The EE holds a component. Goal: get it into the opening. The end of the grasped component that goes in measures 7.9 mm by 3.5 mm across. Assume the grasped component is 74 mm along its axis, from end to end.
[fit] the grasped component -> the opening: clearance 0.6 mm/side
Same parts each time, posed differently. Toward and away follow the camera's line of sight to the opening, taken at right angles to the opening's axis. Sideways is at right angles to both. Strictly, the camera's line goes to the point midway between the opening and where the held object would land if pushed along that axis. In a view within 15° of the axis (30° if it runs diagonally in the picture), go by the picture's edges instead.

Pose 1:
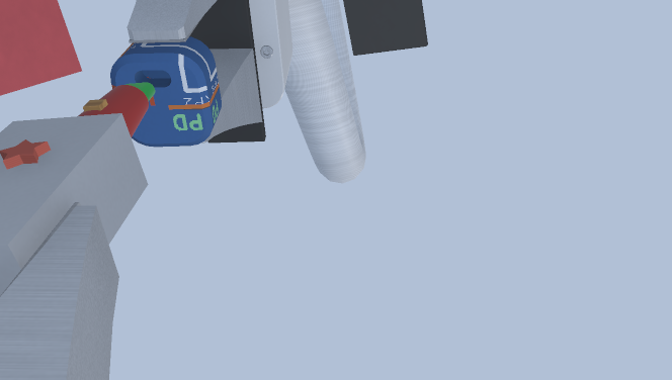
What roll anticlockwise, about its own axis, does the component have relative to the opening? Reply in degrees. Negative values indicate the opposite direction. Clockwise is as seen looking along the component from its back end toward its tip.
5
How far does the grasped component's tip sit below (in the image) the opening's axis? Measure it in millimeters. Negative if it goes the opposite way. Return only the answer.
-1.5

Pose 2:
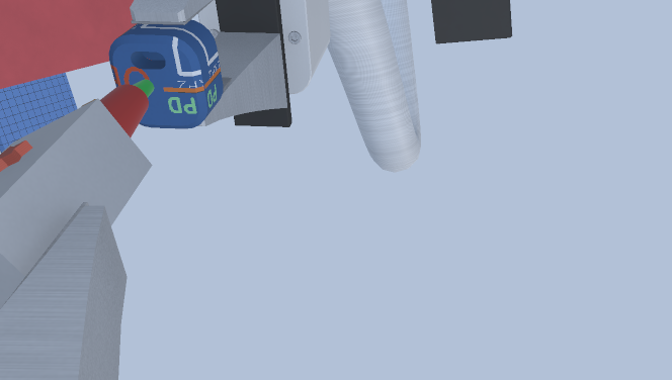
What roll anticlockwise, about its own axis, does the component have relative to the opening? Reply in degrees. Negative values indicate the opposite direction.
26
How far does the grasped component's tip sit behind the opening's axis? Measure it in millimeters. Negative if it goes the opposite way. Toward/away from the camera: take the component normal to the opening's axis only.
-1.7

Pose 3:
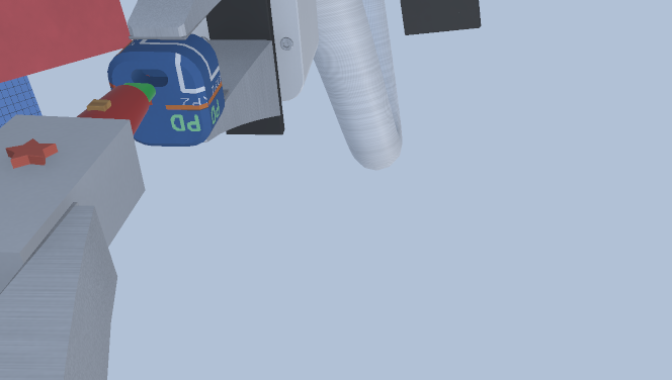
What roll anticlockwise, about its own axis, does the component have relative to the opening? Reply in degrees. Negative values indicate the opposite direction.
-2
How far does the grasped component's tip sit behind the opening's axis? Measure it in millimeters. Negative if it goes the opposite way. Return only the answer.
0.1

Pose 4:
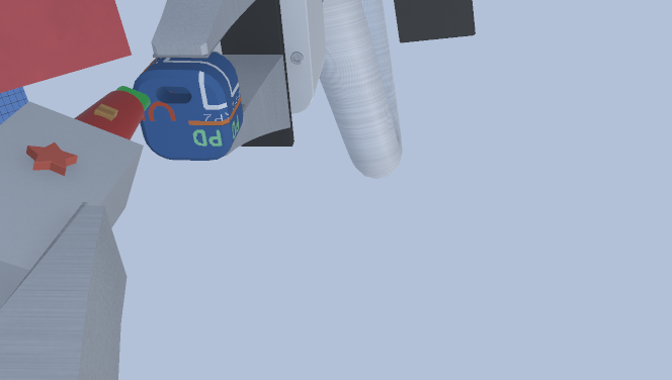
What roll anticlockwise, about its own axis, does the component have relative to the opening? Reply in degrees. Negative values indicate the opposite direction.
-26
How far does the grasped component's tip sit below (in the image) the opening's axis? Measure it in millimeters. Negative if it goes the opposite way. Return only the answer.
-3.8

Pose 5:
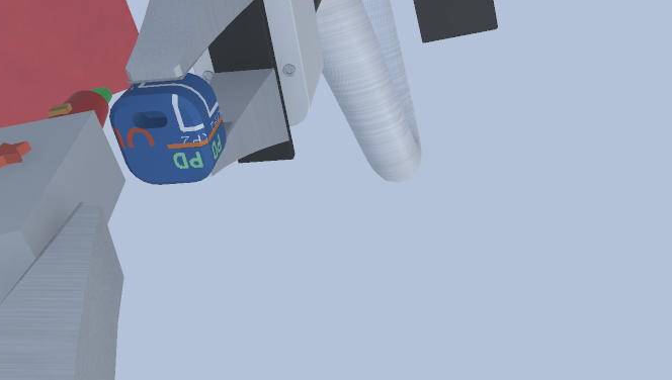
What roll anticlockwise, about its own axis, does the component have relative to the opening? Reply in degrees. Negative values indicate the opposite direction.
3

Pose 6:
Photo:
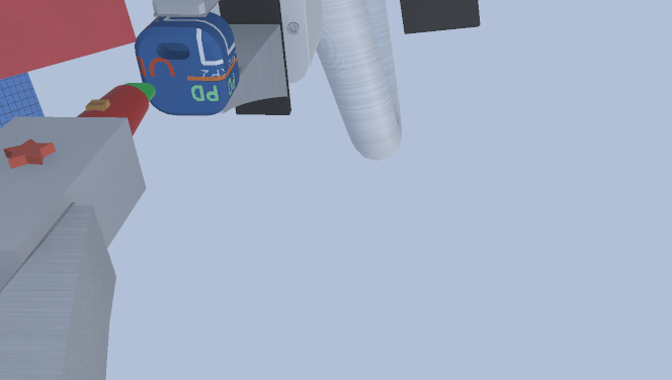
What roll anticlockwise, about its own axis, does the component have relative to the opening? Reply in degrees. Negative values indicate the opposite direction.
0
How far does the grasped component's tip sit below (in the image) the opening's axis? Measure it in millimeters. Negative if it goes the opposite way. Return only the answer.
0.0

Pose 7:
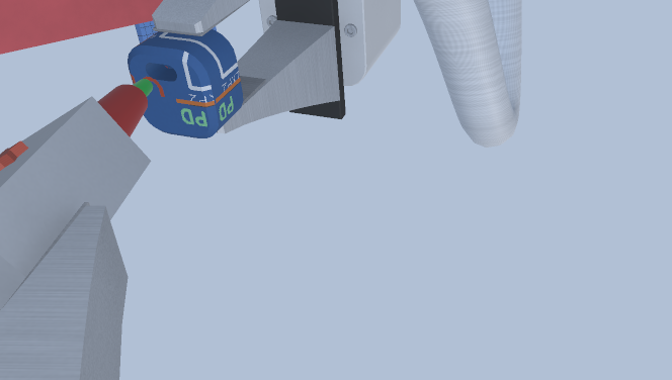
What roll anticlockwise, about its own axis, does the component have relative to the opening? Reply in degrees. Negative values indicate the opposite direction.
30
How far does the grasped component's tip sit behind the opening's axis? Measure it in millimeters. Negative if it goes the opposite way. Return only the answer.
-3.4

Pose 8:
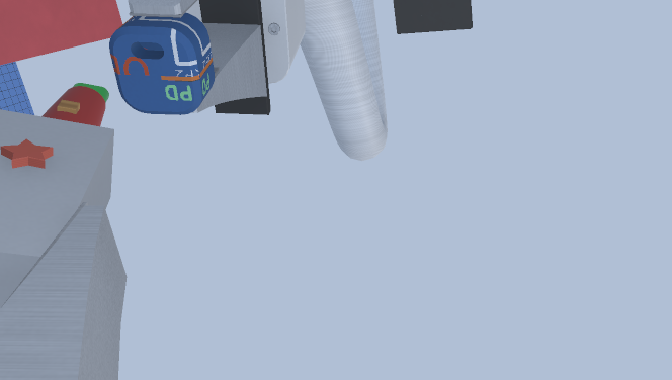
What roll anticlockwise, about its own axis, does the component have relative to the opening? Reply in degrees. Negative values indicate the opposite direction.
-15
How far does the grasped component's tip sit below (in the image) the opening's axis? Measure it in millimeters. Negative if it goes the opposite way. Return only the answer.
-0.4
